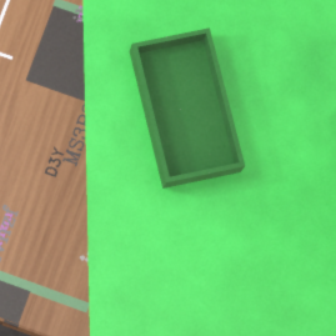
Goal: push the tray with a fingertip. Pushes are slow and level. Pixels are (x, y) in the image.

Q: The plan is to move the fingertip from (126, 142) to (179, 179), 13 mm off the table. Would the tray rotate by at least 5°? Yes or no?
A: Yes
